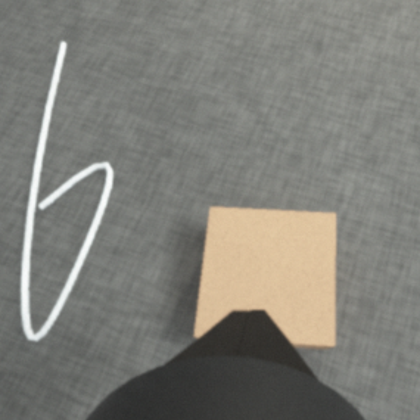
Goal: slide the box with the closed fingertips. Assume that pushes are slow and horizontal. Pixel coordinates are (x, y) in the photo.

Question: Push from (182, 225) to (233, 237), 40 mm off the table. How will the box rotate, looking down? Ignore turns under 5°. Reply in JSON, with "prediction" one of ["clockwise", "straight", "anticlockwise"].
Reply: {"prediction": "clockwise"}
